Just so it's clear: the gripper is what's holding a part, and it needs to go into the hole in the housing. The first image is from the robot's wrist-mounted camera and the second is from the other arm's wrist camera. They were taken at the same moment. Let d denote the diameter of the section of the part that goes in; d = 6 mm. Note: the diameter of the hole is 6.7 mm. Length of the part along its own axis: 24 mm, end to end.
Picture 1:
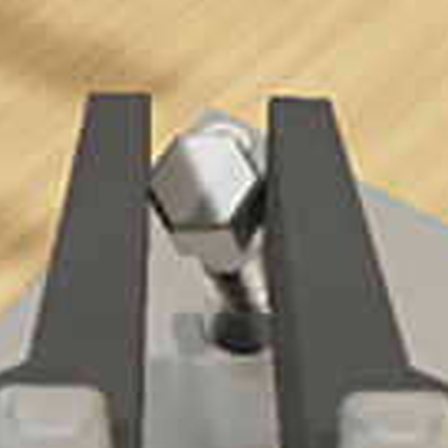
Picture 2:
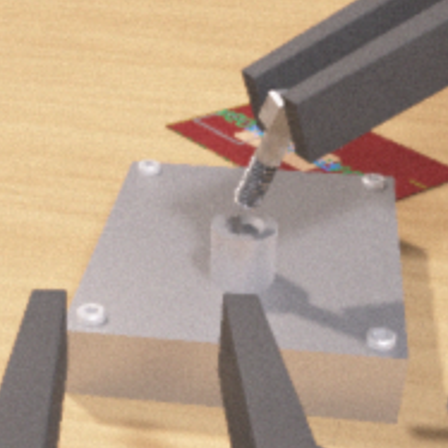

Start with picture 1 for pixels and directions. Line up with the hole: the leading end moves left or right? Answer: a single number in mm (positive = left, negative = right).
-0.1

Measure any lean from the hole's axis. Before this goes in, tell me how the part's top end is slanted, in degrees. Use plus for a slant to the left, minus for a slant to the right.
+10.4°

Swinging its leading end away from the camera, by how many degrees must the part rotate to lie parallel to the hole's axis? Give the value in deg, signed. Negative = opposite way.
-18.1

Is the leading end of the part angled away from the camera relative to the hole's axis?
yes
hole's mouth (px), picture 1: (242, 322)
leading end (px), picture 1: (244, 287)
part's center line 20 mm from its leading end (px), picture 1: (210, 200)
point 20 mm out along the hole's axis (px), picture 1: (253, 184)
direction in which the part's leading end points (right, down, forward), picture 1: [0.16, 0.39, 0.91]
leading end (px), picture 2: (246, 202)
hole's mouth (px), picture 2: (244, 225)
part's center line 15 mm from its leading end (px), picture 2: (275, 141)
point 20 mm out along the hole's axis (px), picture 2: (249, 136)
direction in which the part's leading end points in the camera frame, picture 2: [-0.35, 0.71, 0.61]
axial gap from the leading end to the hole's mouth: 5.4 mm
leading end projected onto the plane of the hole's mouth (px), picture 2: (244, 225)
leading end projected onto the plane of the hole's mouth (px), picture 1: (242, 322)
